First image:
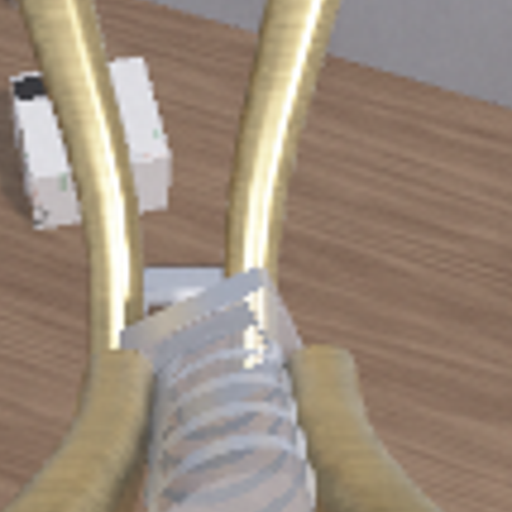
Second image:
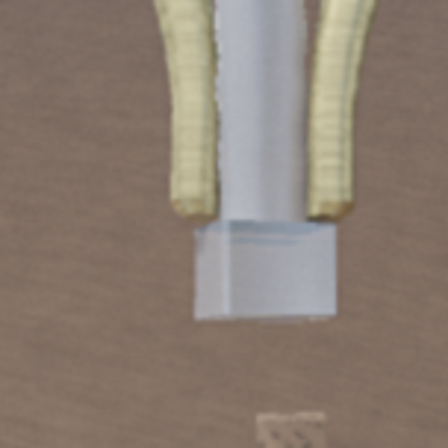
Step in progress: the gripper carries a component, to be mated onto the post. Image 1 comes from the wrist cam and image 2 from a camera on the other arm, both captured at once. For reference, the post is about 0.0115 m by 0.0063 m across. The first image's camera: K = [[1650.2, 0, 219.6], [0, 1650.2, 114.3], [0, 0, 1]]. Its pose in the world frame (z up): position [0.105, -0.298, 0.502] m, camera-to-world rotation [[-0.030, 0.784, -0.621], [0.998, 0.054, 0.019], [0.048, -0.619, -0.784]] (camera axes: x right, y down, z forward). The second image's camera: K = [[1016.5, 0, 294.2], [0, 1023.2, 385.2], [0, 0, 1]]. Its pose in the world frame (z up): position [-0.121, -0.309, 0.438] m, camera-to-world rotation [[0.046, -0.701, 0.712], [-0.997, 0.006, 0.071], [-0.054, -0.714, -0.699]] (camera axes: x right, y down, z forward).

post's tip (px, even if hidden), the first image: (184, 359)
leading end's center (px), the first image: (214, 350)
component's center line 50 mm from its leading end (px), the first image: (226, 480)
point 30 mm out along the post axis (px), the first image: (183, 387)
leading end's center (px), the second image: (266, 319)
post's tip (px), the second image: (290, 416)
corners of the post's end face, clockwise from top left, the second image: (257, 413), (324, 412), (325, 419), (256, 420)
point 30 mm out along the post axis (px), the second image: (287, 235)
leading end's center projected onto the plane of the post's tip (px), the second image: (268, 419)
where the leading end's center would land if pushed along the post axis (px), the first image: (212, 337)
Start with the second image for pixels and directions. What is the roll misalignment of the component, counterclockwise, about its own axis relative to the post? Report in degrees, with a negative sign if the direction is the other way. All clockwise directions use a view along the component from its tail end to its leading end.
25
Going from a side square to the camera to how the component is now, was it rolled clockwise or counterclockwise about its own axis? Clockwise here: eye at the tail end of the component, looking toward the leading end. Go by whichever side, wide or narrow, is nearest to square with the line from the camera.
counterclockwise
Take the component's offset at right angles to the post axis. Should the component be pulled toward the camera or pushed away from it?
pushed
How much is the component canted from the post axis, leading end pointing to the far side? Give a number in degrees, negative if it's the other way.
-8
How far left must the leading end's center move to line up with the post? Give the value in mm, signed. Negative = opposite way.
-3.8
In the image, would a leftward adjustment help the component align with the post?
No
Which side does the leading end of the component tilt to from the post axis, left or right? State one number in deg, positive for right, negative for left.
0
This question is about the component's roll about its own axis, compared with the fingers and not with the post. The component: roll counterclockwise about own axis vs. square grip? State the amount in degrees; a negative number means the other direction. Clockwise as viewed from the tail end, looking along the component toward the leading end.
25
